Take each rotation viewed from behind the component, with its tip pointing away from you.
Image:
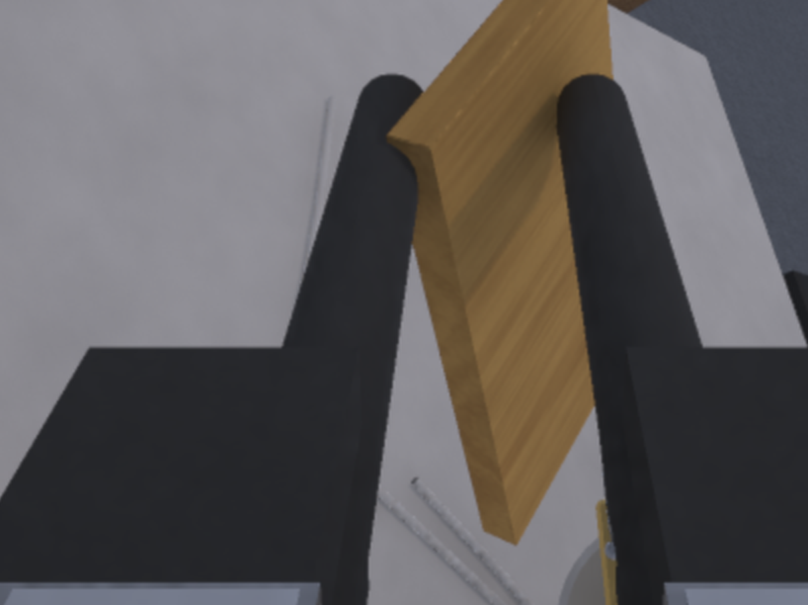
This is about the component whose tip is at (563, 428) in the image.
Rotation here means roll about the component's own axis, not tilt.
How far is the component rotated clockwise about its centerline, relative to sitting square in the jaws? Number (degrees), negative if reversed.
29.0
